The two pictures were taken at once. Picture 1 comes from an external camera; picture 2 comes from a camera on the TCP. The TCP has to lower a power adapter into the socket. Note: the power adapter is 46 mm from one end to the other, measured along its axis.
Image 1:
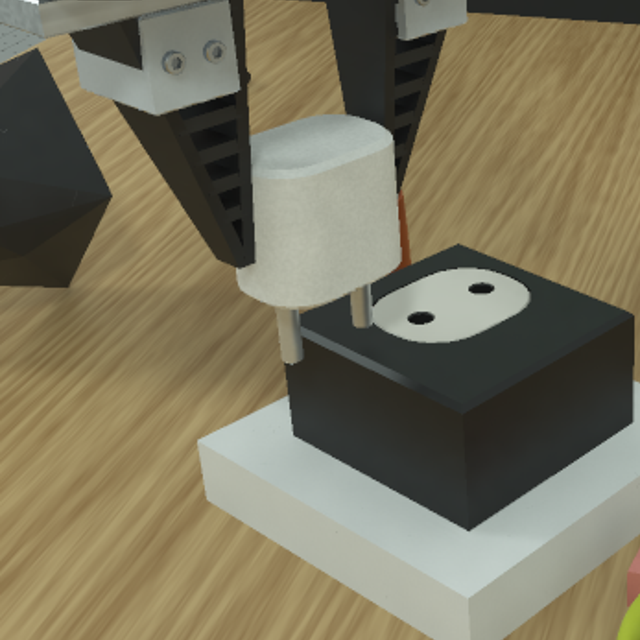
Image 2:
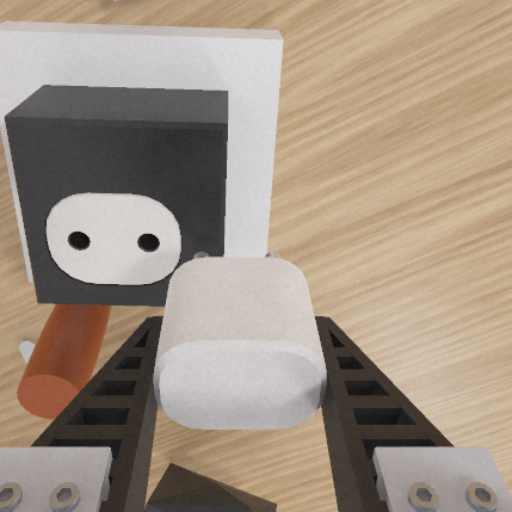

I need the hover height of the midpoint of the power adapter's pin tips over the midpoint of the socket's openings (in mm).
3.9 mm
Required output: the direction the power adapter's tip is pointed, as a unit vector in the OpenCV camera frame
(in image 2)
[0.00, -0.45, 0.89]
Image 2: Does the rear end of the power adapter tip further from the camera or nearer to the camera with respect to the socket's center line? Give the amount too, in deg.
Nearer, 0.4 degrees
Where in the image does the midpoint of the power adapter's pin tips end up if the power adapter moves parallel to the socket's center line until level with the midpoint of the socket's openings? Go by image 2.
(236, 249)
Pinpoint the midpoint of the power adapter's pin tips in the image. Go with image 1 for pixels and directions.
(328, 341)
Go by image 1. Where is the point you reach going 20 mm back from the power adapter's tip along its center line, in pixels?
(320, 257)
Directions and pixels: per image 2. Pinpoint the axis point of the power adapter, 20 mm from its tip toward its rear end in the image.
(238, 305)
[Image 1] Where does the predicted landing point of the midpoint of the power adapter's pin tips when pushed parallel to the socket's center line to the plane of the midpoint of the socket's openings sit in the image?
(330, 357)
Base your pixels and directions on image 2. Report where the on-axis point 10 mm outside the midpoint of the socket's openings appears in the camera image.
(105, 262)
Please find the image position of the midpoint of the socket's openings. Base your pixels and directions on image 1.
(451, 302)
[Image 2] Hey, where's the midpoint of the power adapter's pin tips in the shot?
(237, 257)
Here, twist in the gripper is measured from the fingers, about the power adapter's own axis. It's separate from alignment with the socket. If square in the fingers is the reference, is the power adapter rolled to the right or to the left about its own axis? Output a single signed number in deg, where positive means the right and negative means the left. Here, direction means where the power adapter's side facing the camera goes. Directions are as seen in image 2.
0.0
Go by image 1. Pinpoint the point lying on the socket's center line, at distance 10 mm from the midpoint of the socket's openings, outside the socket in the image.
(449, 264)
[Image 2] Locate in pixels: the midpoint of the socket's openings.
(113, 241)
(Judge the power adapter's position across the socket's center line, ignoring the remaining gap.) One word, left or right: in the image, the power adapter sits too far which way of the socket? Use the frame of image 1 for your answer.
left
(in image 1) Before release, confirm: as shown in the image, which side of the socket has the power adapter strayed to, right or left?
Left
